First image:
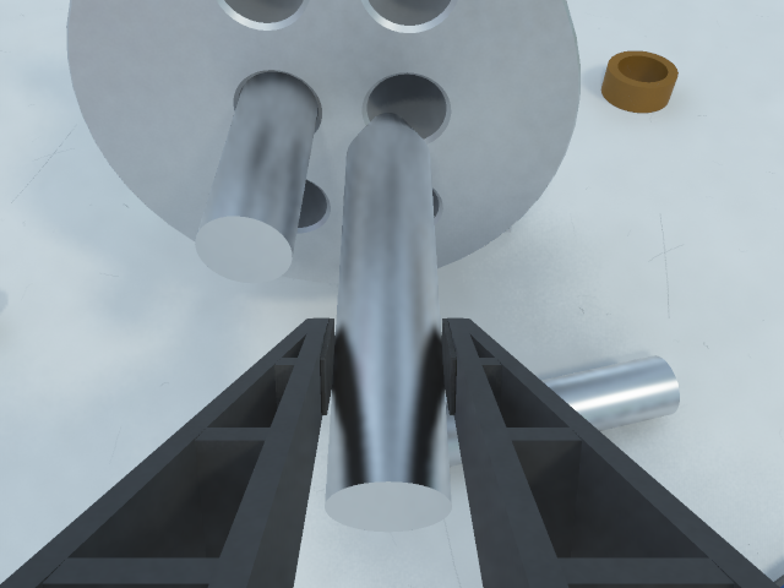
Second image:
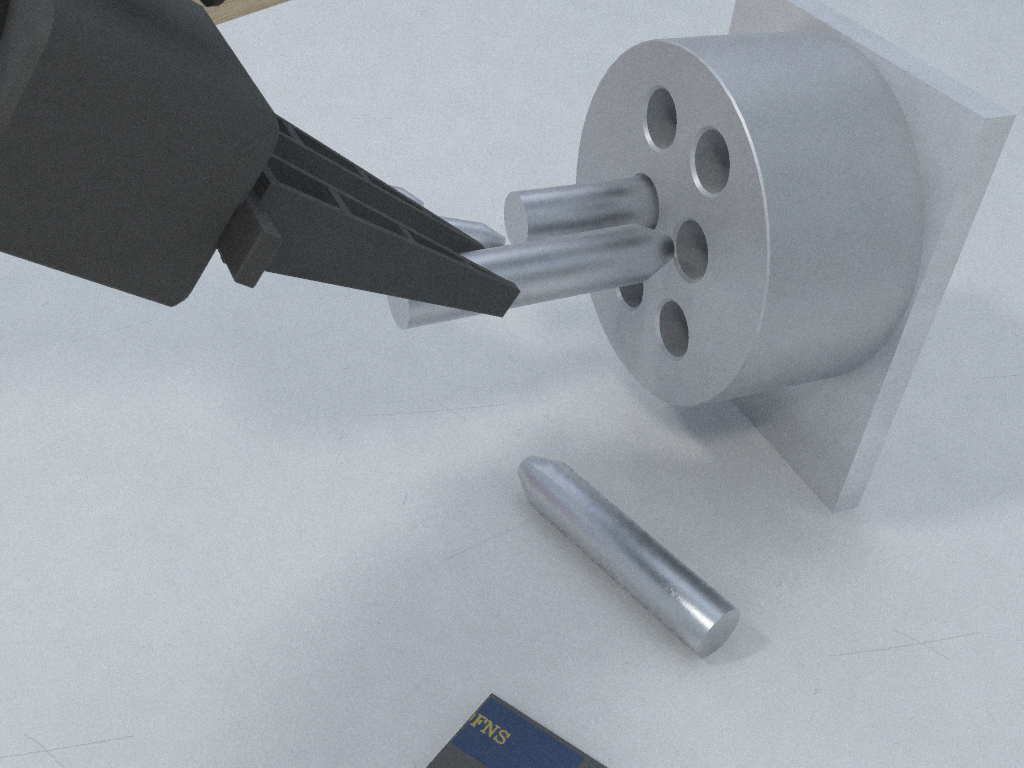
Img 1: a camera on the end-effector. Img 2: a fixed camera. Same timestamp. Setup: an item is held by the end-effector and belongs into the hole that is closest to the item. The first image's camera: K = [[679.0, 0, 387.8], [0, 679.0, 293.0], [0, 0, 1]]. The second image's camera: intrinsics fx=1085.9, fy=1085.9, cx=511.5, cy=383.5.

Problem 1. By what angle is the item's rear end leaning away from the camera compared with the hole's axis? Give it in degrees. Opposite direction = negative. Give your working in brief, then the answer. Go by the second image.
If it were straight, the item would be seen about 59° from end-on
It's seen about 58° from end-on
Its rear end leans 59 - 58 = 1° nearer to the camera, so its tip points further from the camera
=> -1
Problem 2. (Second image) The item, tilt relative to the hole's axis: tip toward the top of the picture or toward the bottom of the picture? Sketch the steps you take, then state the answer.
Tip at (666, 247)
50 mm back along its center line: (547, 269)
If it were straight, that would be at (545, 265)
The difference has a component of 4.4 px toward the bottom of the picture
At about 2.85 px/mm, that's 4.4 / 2.85 = 1.5 mm
Its rear end leans asin(1.5 / 50) = 2° that way, so its tip points toward the top of the picture
=> up
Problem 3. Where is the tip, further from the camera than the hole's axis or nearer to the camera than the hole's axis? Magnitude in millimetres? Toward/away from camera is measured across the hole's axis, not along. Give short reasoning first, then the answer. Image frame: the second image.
The second image: tip at (666, 247), hole at (689, 250)
The first image: tip at (388, 128), hole at (406, 112)
Let g be the gap along the axis, d the offset away from the second image's camera, and s the offset downward in the second image
s ≈ -2.3 mm
In the second image it looks 8.0 mm out along the axis: 0.85 g + 0.53 d = 8.0
In the first image it looks -4.8 mm across the axis (right is positive): -0.82 d + 0.57 s = -4.8
Solving: g = 6.8 mm, d = 4.3 mm
=> 4.3 mm further
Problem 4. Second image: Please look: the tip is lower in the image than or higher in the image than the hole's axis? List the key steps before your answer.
Tip at (666, 247), hole at (689, 250)
Gap along the axis ≈ 6.8 mm
Pushed straight in, it lands at (682, 245)
Its miss has a component of 6.2 px toward the top of the picture
Scale that way ≈ 2.71 px/mm
Offset = 6.2 / 2.71 = 2.3 mm
=> higher
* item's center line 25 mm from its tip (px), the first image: (388, 190)
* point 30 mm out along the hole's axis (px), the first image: (404, 183)
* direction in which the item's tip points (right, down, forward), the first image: [0.00, -0.77, 0.64]
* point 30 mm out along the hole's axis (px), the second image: (618, 261)
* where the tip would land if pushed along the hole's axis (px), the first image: (389, 113)
